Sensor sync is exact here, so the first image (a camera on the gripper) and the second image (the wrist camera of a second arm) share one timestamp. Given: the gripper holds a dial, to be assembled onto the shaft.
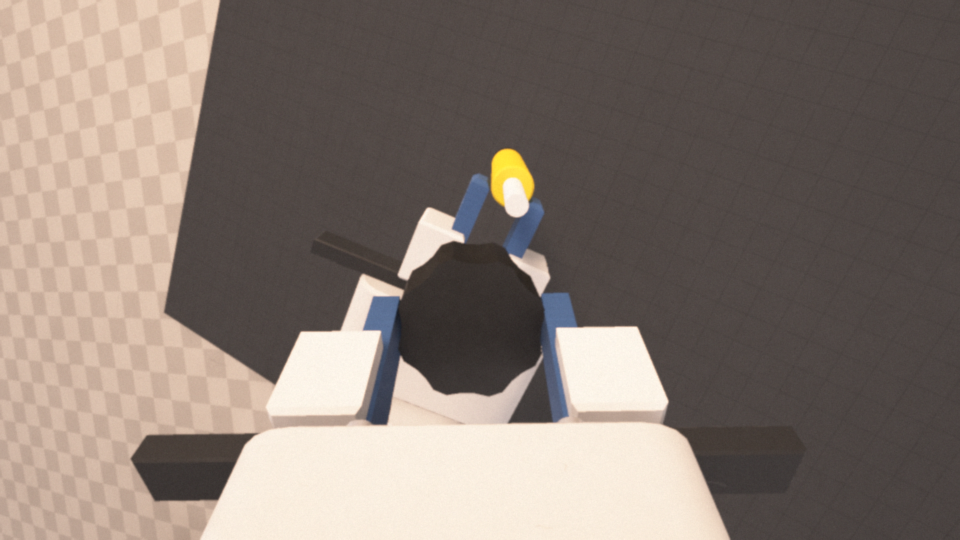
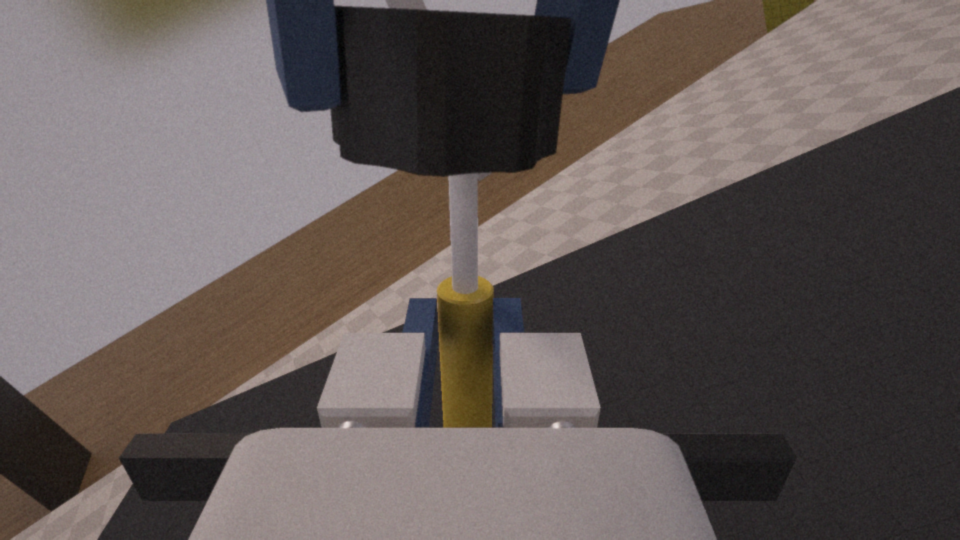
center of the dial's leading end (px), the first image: (470, 302)
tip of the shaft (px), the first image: (516, 205)
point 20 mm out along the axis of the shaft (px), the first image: (520, 221)
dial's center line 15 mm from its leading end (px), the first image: (471, 323)
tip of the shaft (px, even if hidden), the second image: (462, 159)
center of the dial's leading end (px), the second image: (445, 146)
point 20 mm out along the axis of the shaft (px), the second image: (460, 61)
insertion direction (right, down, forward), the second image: [0.00, 0.87, 0.49]
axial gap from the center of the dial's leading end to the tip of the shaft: 10.6 mm
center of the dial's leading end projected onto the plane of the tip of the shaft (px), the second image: (447, 207)
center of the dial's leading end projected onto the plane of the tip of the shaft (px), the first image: (471, 289)
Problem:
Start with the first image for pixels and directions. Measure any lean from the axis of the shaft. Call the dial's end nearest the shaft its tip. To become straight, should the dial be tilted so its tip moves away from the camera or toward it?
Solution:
It should be tilted so its tip moves toward the camera.
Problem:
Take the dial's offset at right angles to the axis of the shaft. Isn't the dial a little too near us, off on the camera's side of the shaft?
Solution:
No
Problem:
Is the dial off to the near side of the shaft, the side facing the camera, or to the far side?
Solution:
far
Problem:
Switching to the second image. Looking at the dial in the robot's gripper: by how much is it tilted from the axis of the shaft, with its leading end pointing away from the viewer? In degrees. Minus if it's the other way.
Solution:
-2.7
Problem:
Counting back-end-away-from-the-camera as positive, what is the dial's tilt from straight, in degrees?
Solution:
2.7 degrees
